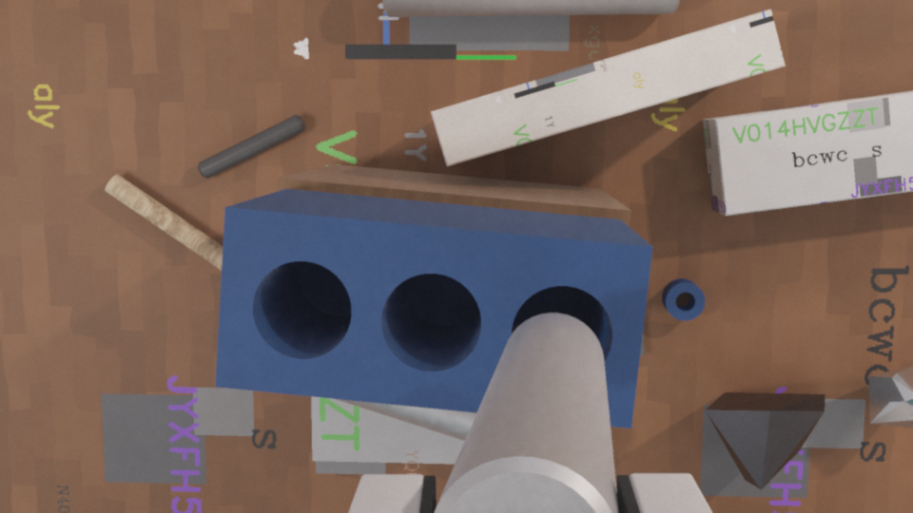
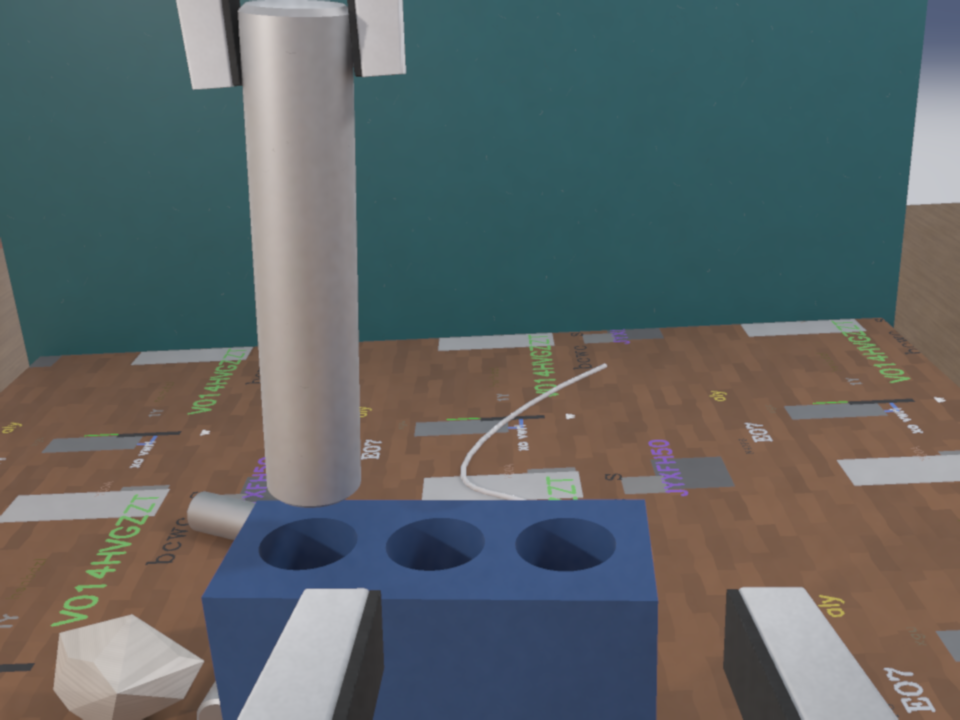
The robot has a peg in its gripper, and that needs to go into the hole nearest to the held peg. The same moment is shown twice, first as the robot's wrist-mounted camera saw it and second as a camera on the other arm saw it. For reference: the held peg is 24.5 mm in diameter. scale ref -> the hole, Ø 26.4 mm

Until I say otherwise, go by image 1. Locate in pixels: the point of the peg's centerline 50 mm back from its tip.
x=545, y=412
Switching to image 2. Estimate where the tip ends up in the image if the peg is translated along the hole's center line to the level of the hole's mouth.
x=320, y=536
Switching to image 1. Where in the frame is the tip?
x=553, y=361
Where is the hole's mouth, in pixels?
x=561, y=335
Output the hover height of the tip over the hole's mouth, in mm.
15.3 mm
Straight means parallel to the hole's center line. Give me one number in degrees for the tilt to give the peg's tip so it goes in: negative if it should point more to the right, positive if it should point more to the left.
+5°
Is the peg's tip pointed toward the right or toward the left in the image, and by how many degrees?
Toward the right, 5°
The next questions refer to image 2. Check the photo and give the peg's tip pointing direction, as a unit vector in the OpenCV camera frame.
[-0.03, 0.92, 0.40]
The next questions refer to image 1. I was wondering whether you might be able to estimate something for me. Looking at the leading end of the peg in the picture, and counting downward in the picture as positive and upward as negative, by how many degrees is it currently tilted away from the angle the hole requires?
+2°
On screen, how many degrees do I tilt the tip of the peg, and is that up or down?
2°, up
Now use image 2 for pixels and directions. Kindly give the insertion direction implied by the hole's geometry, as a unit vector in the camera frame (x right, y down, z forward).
[0.05, 0.93, 0.36]
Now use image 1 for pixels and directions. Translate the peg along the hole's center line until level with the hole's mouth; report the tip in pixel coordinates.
x=550, y=347
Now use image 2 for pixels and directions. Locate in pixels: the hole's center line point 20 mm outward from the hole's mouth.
x=299, y=476
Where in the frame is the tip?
x=314, y=486
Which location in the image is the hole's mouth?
x=308, y=542
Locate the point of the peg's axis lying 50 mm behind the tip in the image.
x=307, y=309
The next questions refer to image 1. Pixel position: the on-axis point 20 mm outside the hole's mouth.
x=566, y=353
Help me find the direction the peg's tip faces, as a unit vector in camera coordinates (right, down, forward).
[0.13, -0.09, 0.99]
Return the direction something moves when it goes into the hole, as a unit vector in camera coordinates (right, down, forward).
[0.05, -0.14, 0.99]
